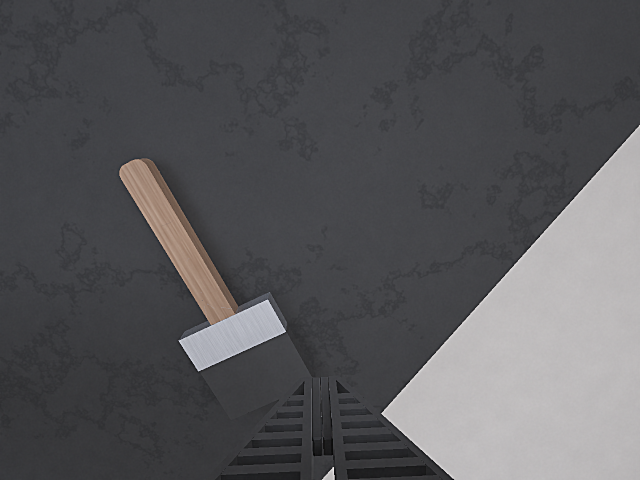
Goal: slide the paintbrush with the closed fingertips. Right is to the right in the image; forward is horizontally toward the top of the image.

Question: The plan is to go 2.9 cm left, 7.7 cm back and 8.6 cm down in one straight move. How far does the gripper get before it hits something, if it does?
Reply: All the way
